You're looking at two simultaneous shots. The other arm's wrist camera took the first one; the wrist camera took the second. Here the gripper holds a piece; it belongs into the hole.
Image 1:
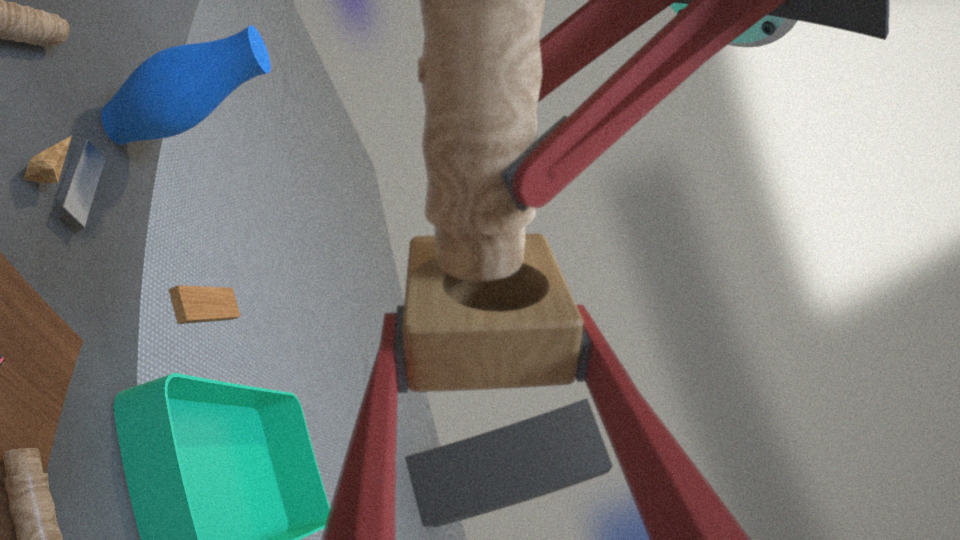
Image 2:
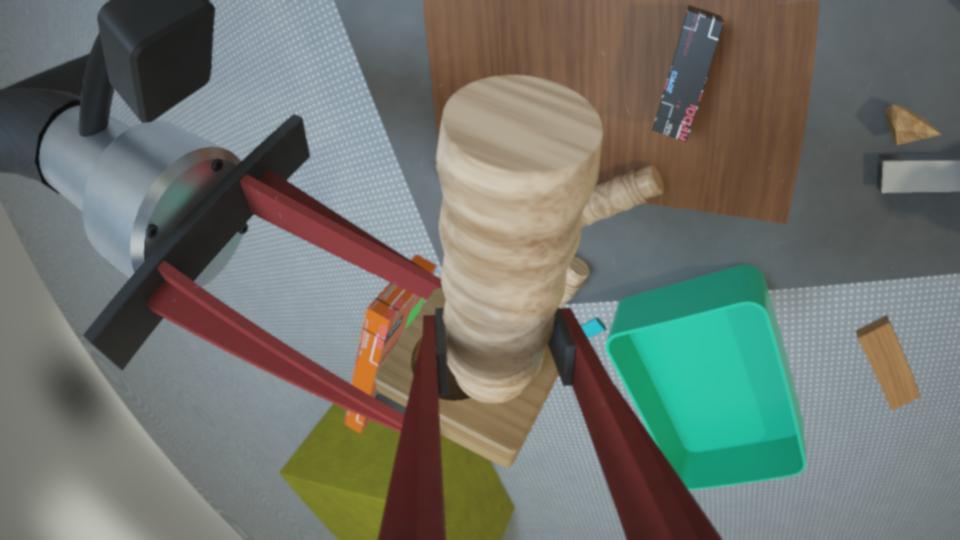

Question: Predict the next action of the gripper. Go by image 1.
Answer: Move the piece 4 mm right and 10 mm to the near side. Then slide it straight in.

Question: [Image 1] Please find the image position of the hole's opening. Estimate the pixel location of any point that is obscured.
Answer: (496, 282)

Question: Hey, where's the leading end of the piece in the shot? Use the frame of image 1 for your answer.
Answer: (479, 260)

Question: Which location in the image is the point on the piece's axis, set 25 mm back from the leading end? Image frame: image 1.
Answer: (480, 158)

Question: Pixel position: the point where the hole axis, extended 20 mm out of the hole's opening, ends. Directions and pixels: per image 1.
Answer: (498, 197)

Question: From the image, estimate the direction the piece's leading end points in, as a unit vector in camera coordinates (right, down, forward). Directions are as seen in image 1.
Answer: [-0.02, 0.87, 0.49]

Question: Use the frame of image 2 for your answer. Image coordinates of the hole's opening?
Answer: (453, 360)

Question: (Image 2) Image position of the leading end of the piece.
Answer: (492, 369)

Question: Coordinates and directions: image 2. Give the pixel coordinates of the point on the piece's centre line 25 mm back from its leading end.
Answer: (498, 323)

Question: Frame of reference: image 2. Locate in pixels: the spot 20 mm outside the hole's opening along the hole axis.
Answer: (452, 325)

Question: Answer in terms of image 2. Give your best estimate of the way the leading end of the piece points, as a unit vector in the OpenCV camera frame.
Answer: [-0.05, 0.58, 0.81]

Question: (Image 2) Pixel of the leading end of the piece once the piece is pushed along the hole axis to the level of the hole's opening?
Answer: (492, 369)

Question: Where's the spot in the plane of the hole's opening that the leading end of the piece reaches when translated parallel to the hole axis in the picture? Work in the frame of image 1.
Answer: (479, 261)

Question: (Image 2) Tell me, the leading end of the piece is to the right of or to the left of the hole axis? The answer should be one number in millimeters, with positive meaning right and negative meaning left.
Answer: 11

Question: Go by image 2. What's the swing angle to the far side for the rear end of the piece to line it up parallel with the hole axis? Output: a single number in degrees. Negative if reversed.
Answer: -1
